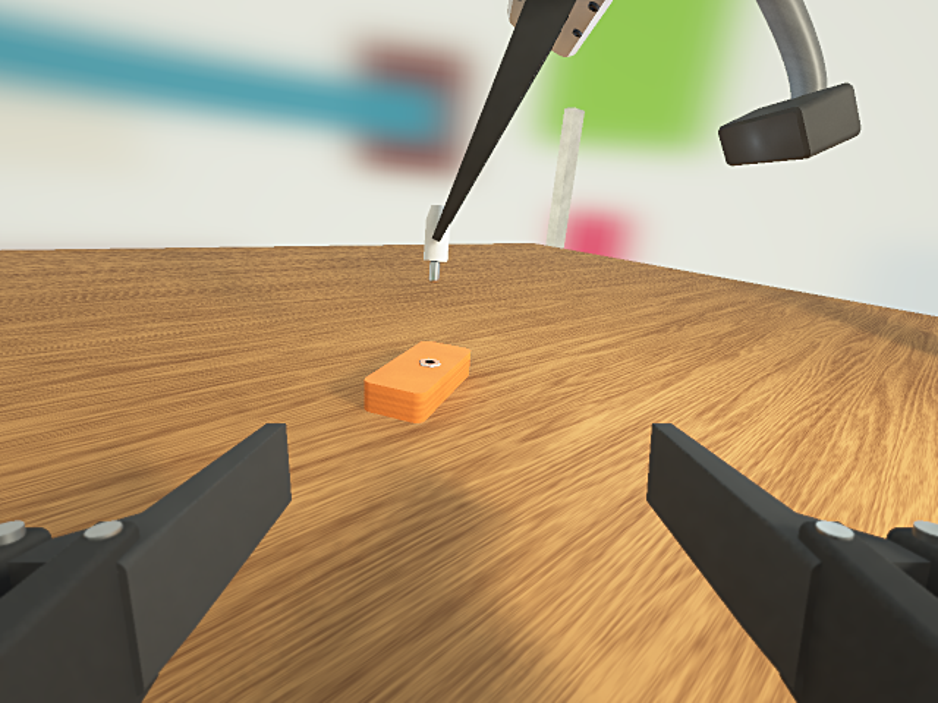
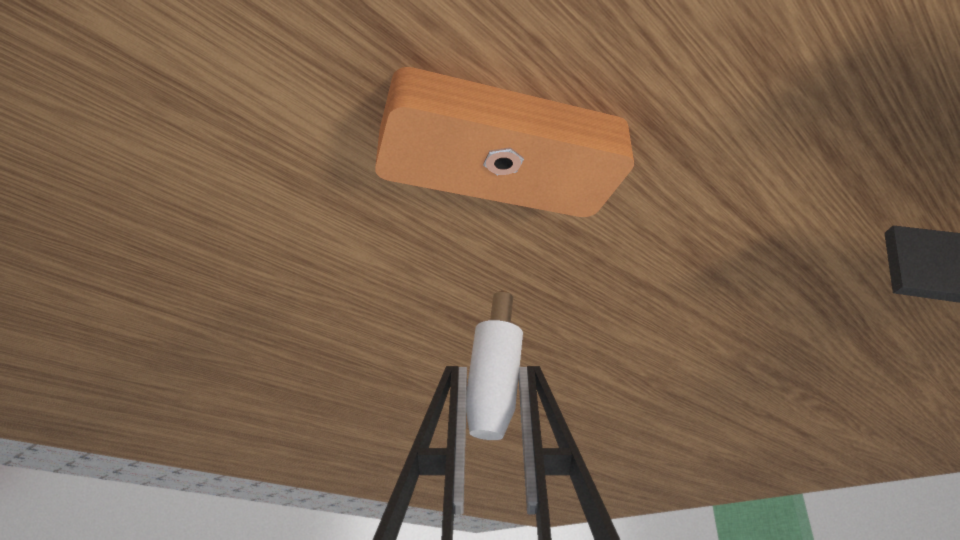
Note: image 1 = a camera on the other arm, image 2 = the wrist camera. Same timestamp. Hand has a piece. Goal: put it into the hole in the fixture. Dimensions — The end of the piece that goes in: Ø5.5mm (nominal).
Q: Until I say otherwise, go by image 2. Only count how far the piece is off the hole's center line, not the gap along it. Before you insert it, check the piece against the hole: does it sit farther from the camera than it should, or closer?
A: Farther
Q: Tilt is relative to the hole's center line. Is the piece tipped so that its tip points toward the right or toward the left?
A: Its tip points toward the right.
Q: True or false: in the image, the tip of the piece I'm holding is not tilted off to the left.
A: True
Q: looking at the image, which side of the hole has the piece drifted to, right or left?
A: left
